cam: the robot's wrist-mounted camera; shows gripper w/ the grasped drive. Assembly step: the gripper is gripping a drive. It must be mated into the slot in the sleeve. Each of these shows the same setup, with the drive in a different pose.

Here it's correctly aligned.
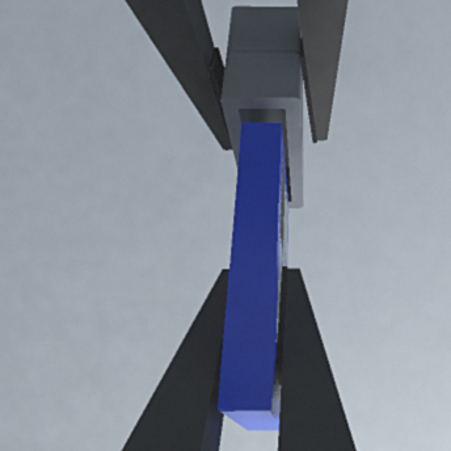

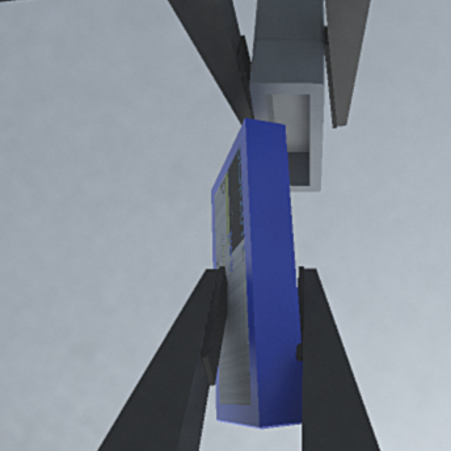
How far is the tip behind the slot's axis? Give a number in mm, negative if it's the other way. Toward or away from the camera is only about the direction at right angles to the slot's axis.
-8.2

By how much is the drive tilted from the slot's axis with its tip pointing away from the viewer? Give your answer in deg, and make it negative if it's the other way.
-8

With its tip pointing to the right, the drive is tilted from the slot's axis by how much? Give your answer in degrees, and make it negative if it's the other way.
-6

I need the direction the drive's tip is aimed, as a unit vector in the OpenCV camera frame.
[-0.08, -0.96, 0.27]

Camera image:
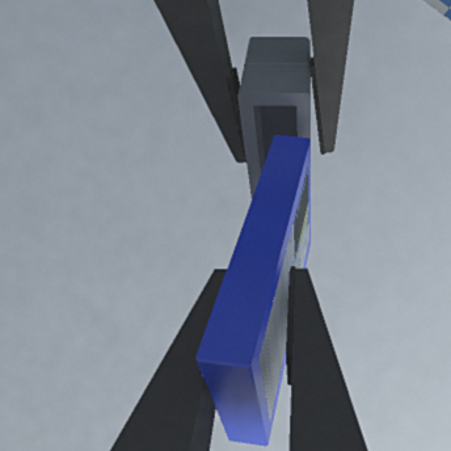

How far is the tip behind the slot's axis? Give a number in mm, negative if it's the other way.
4.4

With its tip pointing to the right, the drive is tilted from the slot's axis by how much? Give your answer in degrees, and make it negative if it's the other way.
9

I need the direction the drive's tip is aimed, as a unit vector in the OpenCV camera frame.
[0.14, -0.75, 0.65]

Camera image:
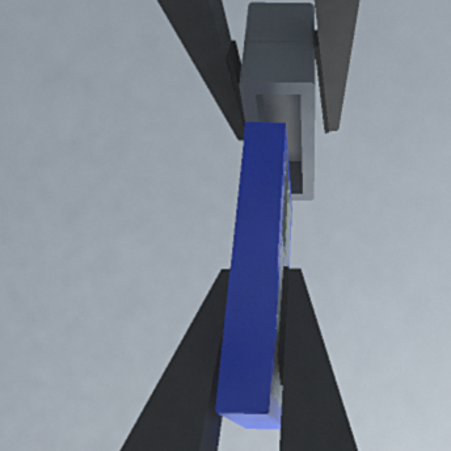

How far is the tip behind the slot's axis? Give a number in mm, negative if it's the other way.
-2.0

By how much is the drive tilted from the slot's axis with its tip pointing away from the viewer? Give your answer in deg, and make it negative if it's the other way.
-4

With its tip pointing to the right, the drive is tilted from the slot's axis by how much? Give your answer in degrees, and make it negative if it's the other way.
1

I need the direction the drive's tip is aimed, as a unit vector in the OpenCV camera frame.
[0.01, -0.91, 0.42]

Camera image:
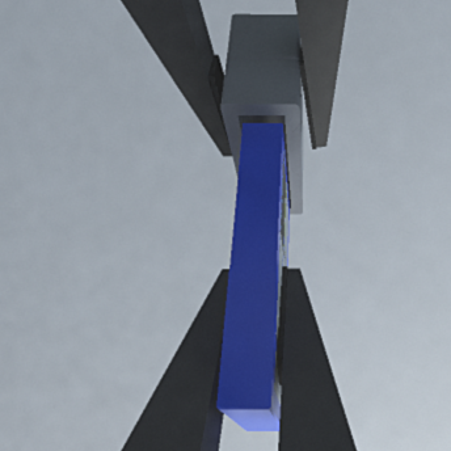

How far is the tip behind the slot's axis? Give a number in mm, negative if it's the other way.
-0.7

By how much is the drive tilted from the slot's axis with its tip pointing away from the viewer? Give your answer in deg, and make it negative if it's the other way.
0

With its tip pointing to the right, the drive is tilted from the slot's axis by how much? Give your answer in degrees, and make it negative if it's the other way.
0

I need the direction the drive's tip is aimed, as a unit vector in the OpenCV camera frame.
[-0.01, -0.90, 0.45]

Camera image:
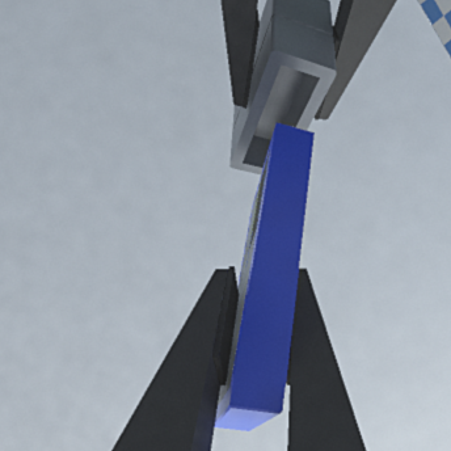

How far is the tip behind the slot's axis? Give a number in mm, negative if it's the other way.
-2.7

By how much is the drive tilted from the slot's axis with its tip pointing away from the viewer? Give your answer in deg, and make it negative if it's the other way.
-3

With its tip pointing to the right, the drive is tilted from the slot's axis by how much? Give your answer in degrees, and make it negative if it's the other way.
7

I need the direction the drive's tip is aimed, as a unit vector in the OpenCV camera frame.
[0.08, -0.89, 0.45]

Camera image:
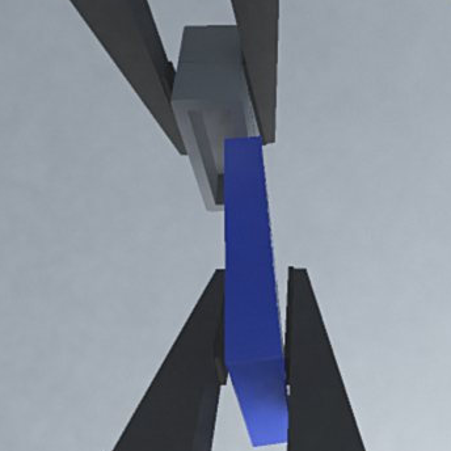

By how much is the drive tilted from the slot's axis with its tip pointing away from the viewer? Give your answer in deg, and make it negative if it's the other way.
12

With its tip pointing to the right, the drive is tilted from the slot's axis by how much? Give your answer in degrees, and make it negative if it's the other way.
-3

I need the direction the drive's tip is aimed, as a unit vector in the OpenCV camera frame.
[-0.14, -0.74, 0.66]

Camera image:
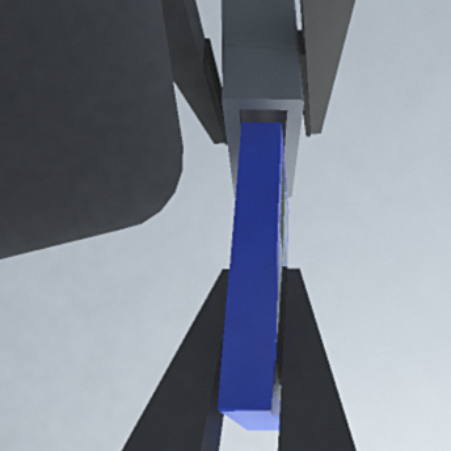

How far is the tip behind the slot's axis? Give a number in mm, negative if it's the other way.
2.0

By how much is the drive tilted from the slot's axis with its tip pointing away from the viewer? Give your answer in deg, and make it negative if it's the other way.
6

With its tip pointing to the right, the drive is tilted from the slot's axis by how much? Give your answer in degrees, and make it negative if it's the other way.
5

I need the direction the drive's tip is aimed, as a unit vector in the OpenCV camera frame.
[-0.01, -0.90, 0.43]
